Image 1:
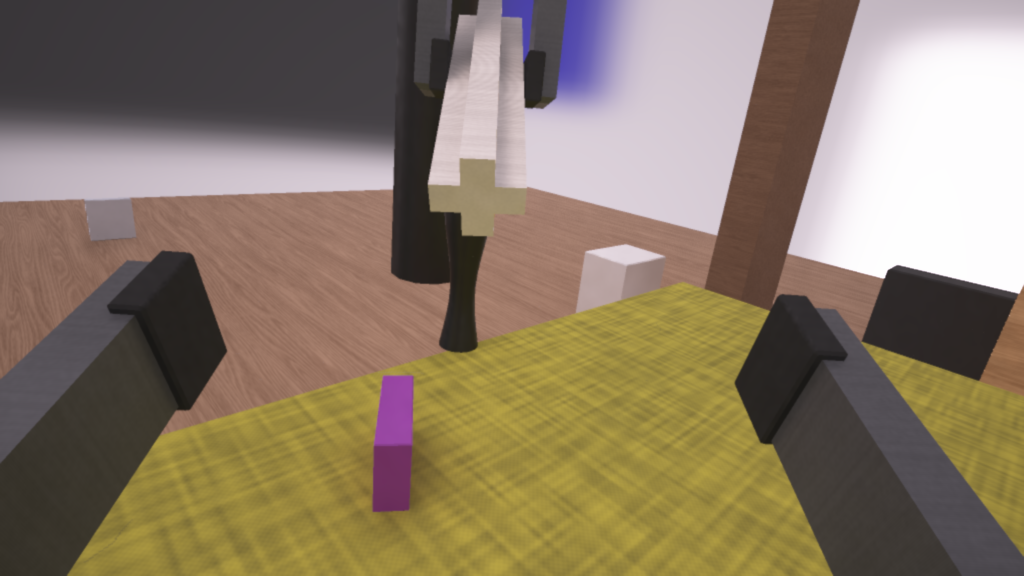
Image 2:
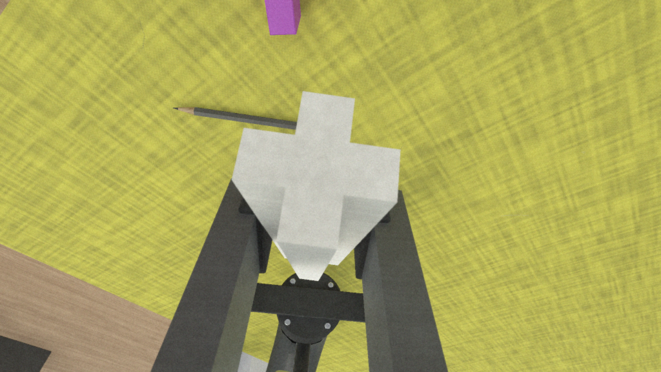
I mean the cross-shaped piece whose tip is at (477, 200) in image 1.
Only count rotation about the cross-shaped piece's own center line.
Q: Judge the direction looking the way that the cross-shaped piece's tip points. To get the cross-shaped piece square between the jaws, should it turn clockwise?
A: No

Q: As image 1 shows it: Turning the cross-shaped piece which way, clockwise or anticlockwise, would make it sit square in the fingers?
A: Clockwise
